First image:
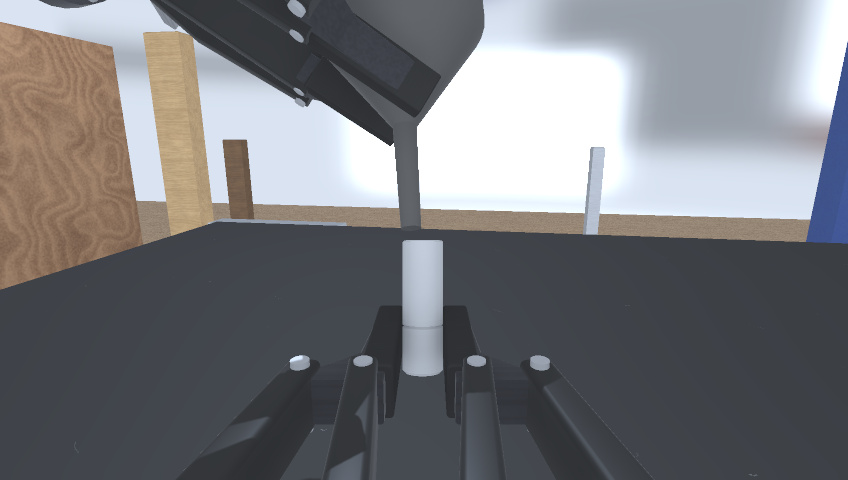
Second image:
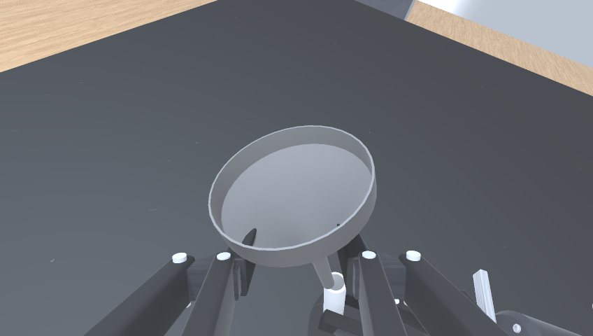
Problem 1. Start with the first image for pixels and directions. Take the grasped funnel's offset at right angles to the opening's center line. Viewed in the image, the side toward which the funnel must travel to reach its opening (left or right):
Right
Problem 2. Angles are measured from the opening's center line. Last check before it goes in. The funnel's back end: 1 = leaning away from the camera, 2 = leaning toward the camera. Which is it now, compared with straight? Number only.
1
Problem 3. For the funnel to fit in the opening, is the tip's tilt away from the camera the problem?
No
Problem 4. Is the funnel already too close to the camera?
No
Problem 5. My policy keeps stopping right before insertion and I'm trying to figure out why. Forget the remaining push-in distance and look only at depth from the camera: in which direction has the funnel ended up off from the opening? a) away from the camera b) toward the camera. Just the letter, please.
a
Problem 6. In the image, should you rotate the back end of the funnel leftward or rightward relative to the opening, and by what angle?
Rightward, 4°
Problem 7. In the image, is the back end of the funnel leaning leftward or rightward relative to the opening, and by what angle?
Leftward, 4°
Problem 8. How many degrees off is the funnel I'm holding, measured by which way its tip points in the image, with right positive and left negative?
4°
